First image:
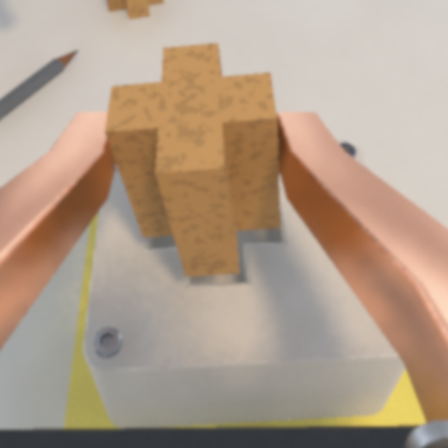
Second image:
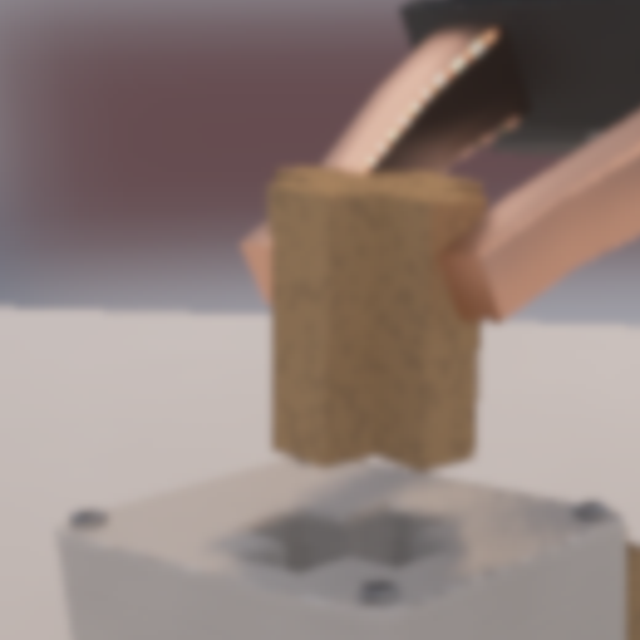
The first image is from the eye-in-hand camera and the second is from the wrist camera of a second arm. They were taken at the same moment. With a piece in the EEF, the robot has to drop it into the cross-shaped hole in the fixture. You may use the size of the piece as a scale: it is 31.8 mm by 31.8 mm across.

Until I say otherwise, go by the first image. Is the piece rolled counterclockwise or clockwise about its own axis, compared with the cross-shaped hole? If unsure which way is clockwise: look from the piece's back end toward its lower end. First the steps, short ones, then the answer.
Across its lower end, its midline runs from (144, 214) to (278, 205)
Matched to the cross-shaped hole, that would run from (144, 216) to (277, 203)
So it's rolled about 2° clockwise
So: clockwise
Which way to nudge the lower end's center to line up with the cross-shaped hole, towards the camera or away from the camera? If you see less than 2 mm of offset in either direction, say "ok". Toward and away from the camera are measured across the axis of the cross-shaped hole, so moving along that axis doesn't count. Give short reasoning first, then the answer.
The first image: lower end at (210, 210), cross-shaped hole at (214, 218)
The second image: lower end at (374, 442), cross-shaped hole at (347, 535)
Let g be the gap along the axis, d the offset away from the first image's camera, and s the offset to the right in the first image
s ≈ -0.9 mm
In the first image it looks 2.0 mm out along the axis: 0.54 g + 0.84 d = 2.0
In the second image it looks 14.1 mm out along the axis: 0.96 g - 0.19 d + 0.21 s = 14.1
Solving: g = 13.6 mm, d = -6.4 mm
So: away
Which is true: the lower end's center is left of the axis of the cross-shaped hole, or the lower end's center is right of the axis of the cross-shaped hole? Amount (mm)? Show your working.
Lower end at (210, 210), cross-shaped hole at (214, 218)
Gap along the axis ≈ 13.6 mm
Pushed straight in, it lands at (211, 240)
Its miss has a component of 3.4 px left
Scale that way ≈ 3.89 px/mm
Offset = 3.4 / 3.89 = 0.9 mm
So: left, 0.9 mm
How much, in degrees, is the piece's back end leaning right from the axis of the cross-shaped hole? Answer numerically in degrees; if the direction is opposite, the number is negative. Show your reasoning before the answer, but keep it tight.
Lower end at (210, 210)
30 mm back along its center line: (195, 129)
If it were straight, that would be at (209, 125)
The difference has a component of 13.6 px left
At about 4.96 px/mm, that's 13.6 / 4.96 = 2.7 mm
Its back end leans asin(2.7 / 30) = 5° that way, so its lower end points right
So: -5
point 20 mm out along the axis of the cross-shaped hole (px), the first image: (213, 171)
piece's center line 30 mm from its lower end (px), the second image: (378, 244)
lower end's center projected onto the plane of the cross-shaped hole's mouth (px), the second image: (380, 526)
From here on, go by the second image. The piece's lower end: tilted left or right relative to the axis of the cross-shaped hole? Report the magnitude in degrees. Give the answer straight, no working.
left, 5°
